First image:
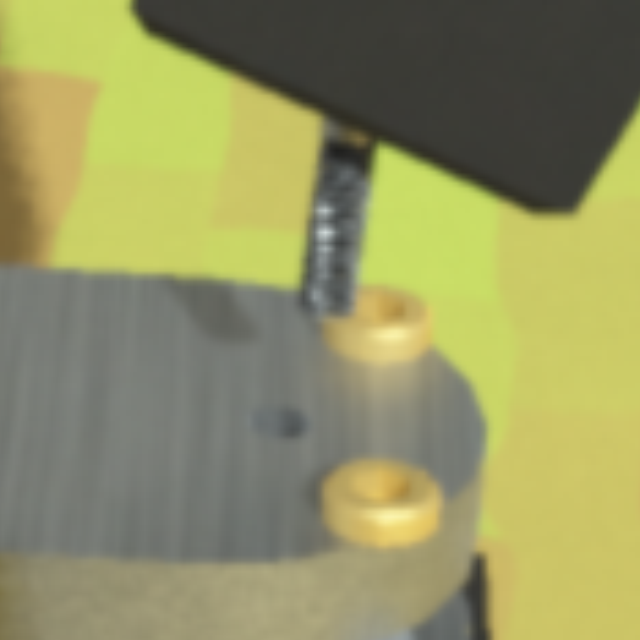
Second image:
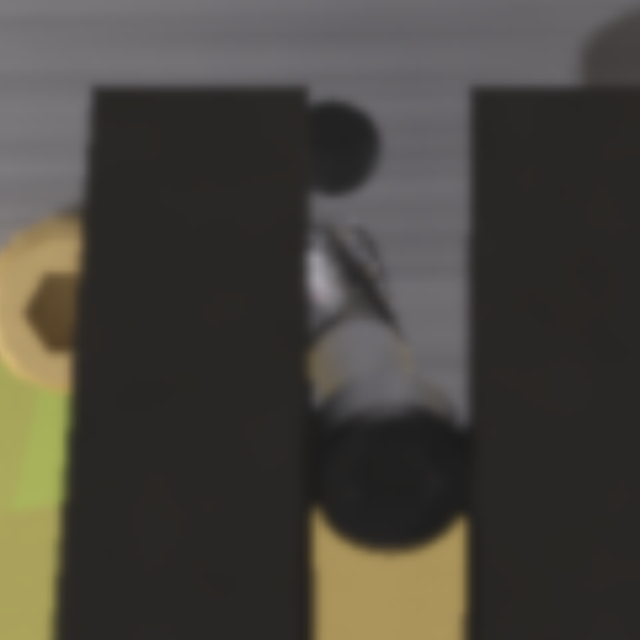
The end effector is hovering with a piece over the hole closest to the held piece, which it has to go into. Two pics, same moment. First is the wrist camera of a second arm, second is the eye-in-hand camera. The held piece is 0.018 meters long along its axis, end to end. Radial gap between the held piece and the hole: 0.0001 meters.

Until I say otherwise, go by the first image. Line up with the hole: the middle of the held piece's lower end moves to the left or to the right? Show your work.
Leading end at (324, 310), hole at (279, 422)
Gap along the axis ≈ 6.5 mm
Pushed straight in, it lands at (316, 424)
Its miss has a component of 36.7 px to the right
Scale that way ≈ 20.1 px/mm
Offset = 36.7 / 20.1 = 1.8 mm
Final answer: left

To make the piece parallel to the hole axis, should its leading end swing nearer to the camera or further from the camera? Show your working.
If it were straight, the piece would be seen about 62° from end-on
It's seen about 68° from end-on
Its tail end leans 68 - 62 = 6° further from the camera, so its leading end points nearer to the camera
Final answer: further
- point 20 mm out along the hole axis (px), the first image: (305, 57)
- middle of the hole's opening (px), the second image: (332, 148)
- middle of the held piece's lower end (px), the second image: (330, 258)
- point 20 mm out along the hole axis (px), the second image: (324, 329)
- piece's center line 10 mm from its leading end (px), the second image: (363, 373)
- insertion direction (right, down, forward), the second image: [0.00, -0.33, 0.94]
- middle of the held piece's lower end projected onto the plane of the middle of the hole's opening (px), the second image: (332, 203)
